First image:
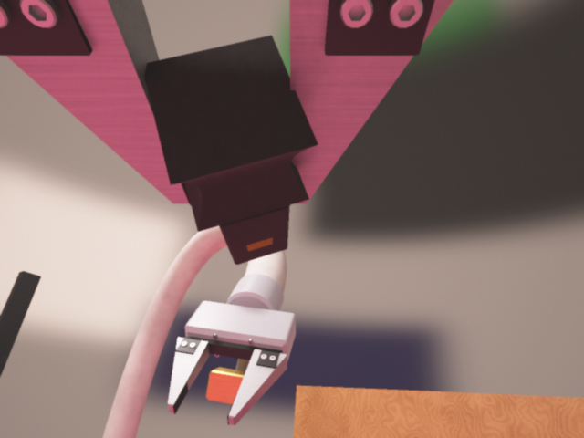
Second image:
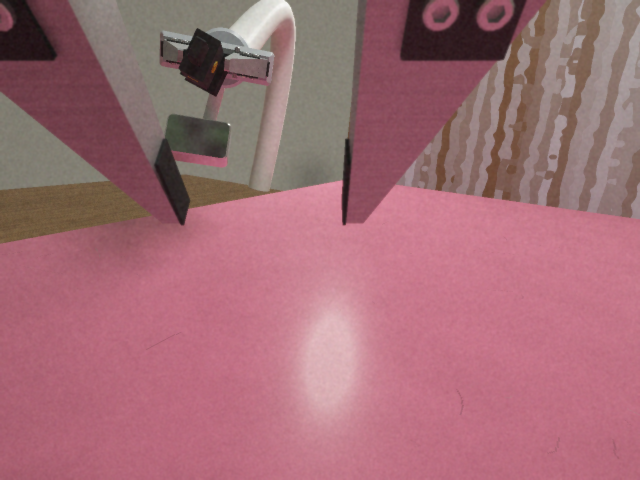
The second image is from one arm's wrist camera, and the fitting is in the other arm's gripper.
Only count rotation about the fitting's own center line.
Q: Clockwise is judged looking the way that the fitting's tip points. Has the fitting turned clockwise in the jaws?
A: no

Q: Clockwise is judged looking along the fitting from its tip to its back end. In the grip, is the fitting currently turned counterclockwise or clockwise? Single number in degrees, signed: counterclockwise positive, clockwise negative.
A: -19

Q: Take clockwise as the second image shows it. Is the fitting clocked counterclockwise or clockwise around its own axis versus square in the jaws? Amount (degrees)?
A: clockwise, 19 degrees

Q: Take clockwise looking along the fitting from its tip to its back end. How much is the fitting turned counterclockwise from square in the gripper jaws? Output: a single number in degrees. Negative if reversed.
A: -19
